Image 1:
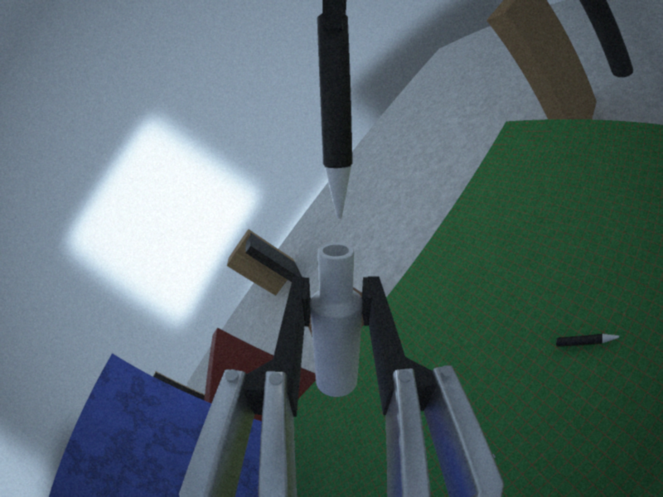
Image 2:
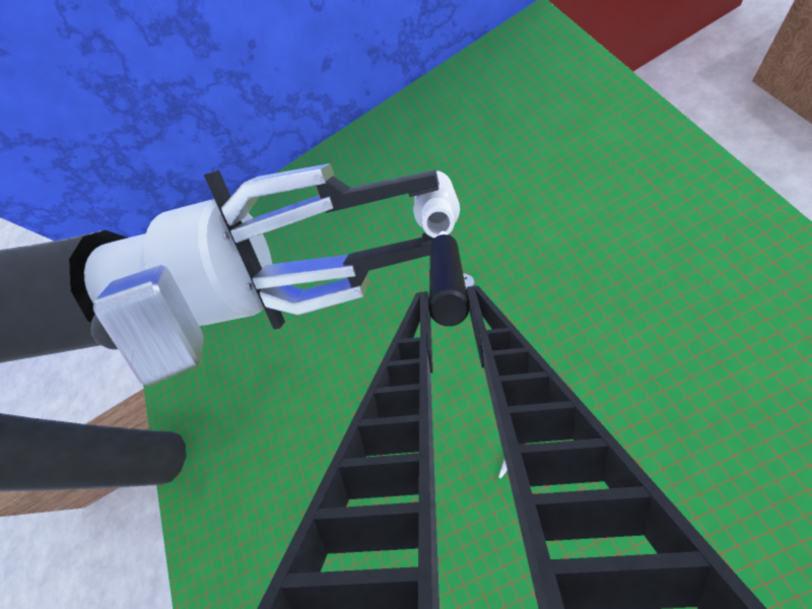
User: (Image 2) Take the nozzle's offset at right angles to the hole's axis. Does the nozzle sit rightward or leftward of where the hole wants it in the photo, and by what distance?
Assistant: Rightward, 2 mm
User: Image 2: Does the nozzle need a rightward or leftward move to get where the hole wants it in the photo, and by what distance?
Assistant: Leftward, 2 mm
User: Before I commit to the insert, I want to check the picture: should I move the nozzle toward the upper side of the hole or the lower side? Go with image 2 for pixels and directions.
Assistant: Move it toward the upper side in the picture.
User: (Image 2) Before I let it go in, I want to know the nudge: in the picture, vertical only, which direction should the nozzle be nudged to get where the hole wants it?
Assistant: Up
